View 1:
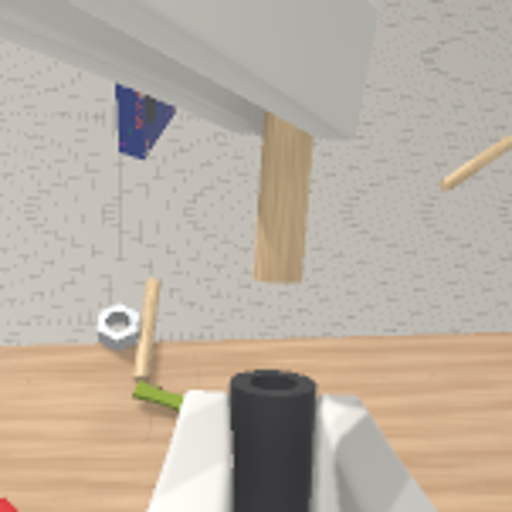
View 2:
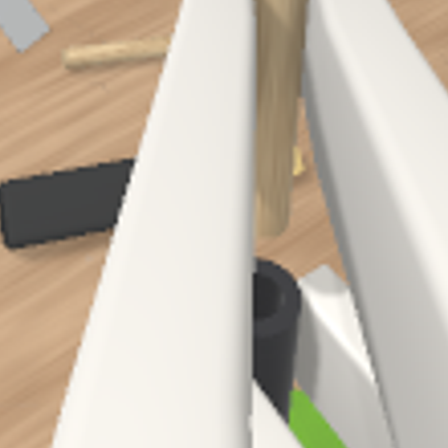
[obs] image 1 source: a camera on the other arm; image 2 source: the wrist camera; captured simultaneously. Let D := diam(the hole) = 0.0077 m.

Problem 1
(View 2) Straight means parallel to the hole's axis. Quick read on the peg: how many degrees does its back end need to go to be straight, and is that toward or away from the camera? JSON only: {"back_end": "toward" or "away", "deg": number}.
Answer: {"back_end": "toward", "deg": 4}
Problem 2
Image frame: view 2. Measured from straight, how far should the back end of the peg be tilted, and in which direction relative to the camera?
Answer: 4°, toward the camera
